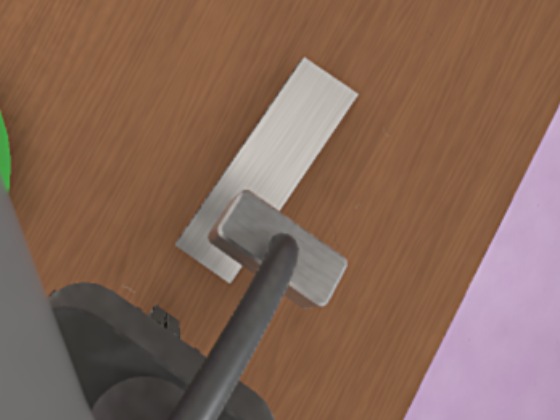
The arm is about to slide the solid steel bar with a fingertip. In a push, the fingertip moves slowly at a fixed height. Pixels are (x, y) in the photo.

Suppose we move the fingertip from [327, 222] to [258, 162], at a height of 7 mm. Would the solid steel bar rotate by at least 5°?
No
